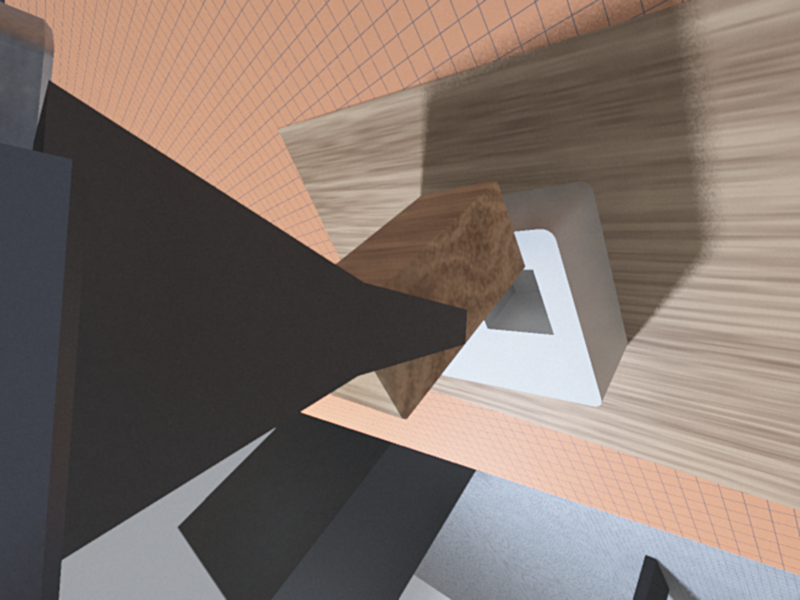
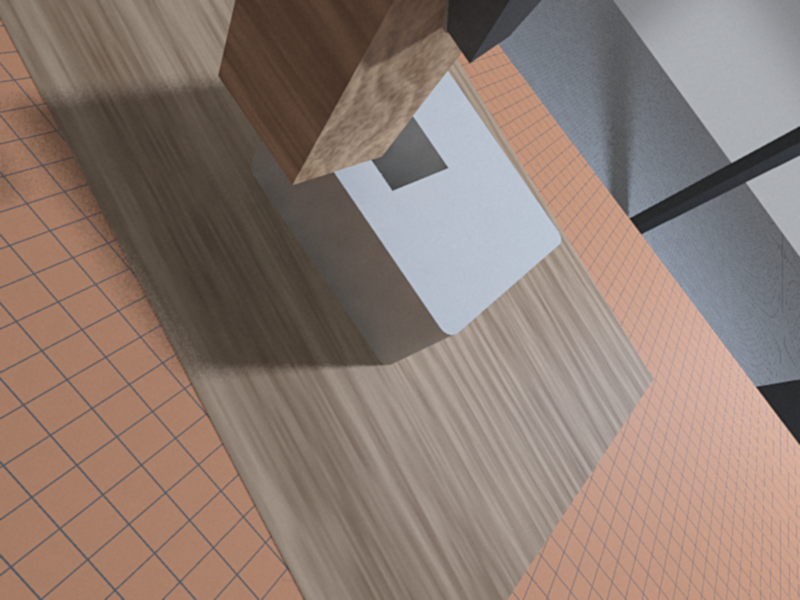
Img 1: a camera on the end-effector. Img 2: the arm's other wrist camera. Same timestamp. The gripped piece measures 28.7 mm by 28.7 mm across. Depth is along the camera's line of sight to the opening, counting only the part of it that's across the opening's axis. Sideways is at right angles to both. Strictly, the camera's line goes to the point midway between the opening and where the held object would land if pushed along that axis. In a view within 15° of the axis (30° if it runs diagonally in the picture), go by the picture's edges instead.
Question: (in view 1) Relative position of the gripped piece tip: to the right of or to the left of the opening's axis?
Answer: Left
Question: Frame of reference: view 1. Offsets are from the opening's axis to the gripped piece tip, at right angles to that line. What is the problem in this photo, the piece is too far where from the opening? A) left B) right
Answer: A
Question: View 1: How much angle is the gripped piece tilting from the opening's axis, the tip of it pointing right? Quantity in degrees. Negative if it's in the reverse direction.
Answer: 0
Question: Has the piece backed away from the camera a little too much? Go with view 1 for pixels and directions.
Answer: No
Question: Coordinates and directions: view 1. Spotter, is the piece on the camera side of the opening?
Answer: Yes
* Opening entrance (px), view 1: [507, 302]
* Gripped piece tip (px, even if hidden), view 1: [472, 229]
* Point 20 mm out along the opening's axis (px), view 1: [482, 335]
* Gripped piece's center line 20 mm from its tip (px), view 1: [438, 263]
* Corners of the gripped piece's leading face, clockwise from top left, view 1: [424, 196], [496, 181], [524, 264], [453, 266]
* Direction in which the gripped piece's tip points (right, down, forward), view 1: [0.59, -0.59, 0.55]
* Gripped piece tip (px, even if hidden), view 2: [306, 121]
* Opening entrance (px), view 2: [396, 140]
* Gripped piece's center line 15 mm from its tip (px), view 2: [330, 72]
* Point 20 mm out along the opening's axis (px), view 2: [433, 93]
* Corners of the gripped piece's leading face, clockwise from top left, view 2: [221, 79], [318, 69], [377, 156], [292, 183]
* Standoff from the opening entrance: 11.0 mm
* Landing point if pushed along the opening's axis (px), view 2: [291, 151]
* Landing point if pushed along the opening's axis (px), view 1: [488, 212]
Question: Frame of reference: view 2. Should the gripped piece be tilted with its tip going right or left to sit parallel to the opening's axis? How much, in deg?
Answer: 0°
